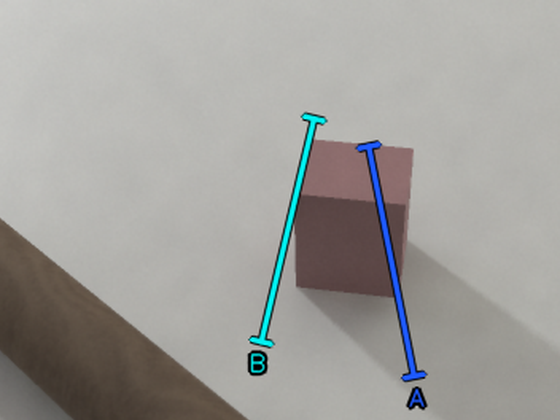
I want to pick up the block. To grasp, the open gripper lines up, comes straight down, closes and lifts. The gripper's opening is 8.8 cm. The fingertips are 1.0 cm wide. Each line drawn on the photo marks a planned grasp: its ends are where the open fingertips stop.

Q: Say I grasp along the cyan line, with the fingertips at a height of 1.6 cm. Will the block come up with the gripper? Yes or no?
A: Yes
